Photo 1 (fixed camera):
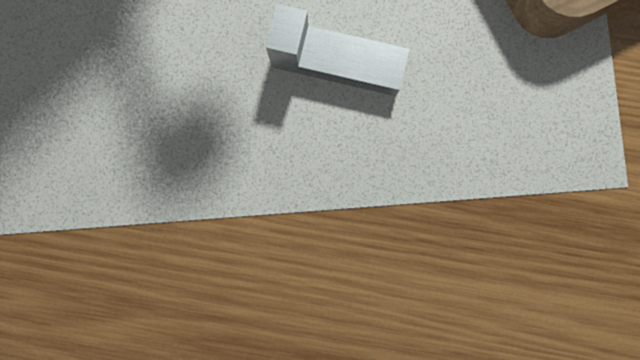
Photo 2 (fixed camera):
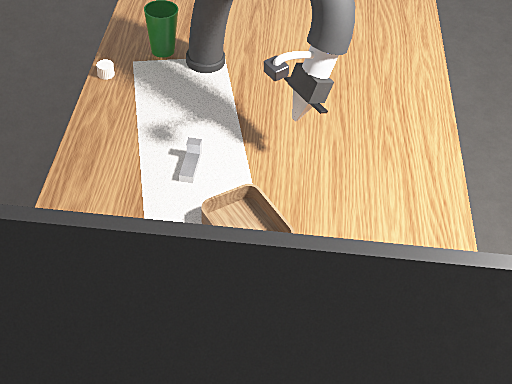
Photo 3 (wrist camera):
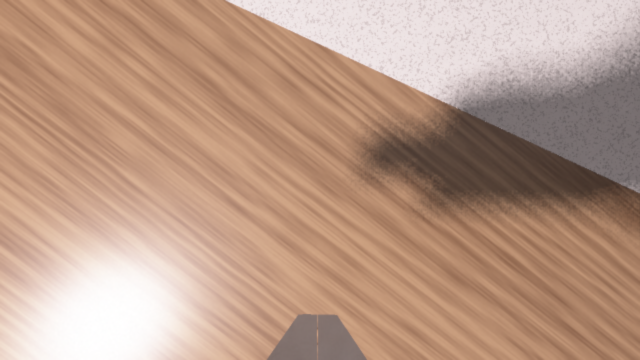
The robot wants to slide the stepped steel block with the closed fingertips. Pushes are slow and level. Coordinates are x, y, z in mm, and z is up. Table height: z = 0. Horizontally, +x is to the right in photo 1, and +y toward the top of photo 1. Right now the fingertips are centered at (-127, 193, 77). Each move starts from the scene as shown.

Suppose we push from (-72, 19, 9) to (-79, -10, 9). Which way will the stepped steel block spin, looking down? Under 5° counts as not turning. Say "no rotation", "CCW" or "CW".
CW

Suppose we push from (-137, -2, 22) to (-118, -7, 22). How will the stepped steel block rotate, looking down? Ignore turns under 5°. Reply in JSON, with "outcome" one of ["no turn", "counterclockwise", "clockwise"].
{"outcome": "no turn"}

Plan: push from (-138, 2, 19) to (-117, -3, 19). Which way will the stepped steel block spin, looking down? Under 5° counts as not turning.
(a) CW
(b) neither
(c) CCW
b

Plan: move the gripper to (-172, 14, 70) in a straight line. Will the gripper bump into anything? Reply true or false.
false

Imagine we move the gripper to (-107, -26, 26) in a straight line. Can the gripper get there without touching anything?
No.

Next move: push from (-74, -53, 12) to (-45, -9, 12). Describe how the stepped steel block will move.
It slides, and turns counterclockwise by about 30° (seen from above).

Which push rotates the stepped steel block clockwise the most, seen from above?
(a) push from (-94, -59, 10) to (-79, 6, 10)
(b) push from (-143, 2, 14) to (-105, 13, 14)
(b)

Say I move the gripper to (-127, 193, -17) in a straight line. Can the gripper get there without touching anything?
No

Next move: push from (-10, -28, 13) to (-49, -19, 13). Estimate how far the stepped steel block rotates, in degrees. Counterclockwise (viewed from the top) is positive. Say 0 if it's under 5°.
0

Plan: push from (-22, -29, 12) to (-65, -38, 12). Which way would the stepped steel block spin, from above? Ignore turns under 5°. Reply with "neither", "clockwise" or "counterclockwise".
clockwise
